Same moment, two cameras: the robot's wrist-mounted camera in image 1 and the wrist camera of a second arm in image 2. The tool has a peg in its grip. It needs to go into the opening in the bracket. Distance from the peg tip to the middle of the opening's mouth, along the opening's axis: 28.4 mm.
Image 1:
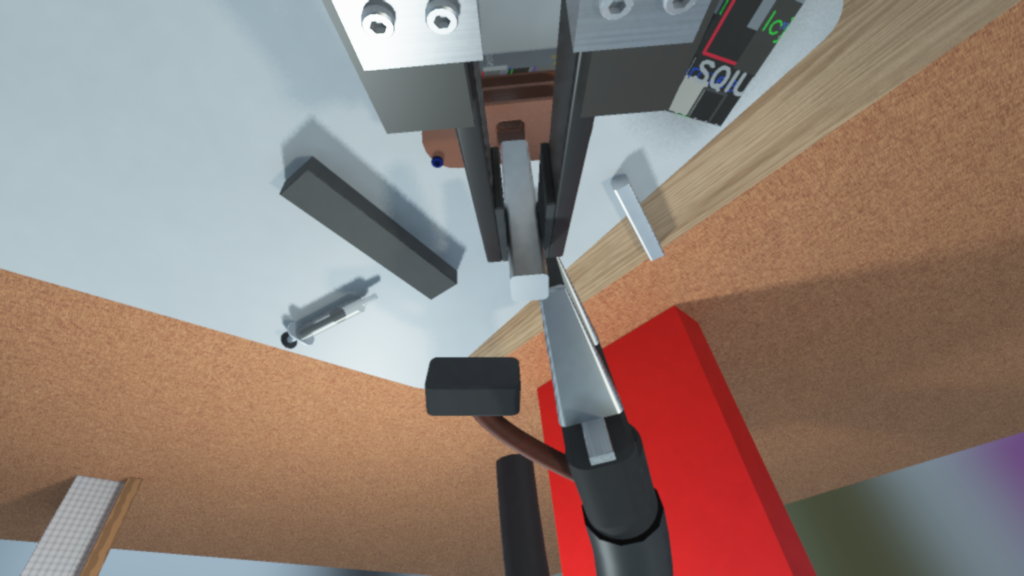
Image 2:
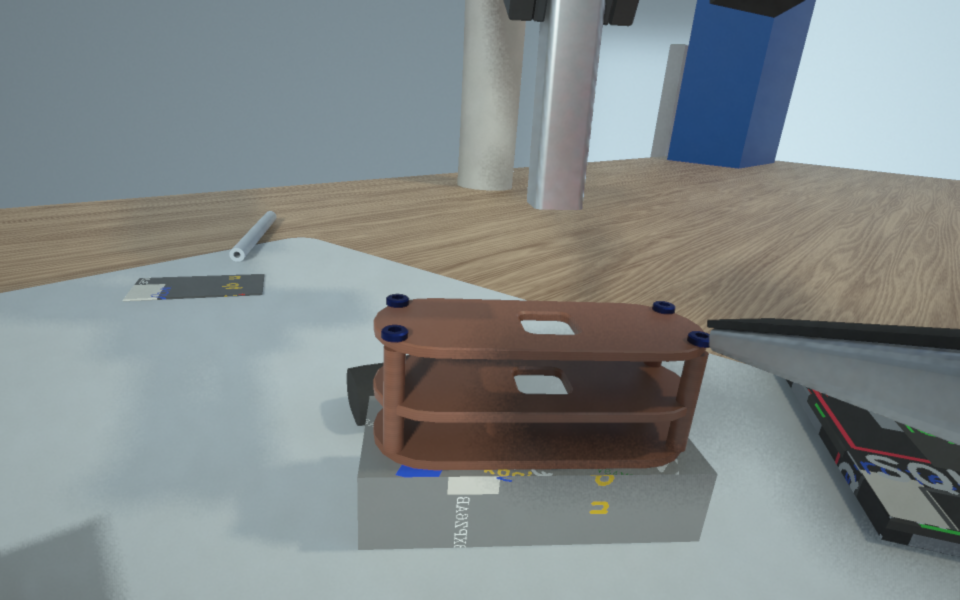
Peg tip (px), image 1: (514,153)
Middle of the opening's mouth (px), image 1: (511,134)
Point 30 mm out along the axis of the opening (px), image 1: (516,167)
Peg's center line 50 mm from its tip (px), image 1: (522,227)
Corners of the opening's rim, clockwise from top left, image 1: (496,122), (524,119), (525,145), (498,148)
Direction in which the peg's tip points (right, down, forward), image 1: [-0.06, -0.74, 0.67]
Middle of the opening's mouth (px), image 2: (548,322)
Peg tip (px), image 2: (553,204)
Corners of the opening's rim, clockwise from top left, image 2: (517,311), (567,312), (582,333), (527,332)
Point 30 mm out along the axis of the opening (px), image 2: (563,203)
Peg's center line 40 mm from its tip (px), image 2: (570,21)
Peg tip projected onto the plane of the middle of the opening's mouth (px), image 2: (540,312)
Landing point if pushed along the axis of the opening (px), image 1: (509,121)
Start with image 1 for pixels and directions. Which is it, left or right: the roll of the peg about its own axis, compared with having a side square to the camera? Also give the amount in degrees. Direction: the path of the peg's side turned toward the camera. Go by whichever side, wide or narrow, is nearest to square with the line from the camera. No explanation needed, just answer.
Right, 2 degrees
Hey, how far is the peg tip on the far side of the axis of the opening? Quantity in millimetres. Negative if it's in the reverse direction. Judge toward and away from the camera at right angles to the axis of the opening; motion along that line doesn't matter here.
-6.5
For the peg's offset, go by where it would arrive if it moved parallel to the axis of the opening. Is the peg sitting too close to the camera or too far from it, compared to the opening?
Too close
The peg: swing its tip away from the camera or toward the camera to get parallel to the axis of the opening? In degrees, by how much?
0 degrees
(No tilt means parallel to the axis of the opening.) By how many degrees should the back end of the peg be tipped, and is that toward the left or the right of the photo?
2°, toward the right.
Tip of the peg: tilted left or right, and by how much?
Right by 2°
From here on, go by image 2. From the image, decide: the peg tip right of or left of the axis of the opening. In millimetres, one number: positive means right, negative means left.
-2.2
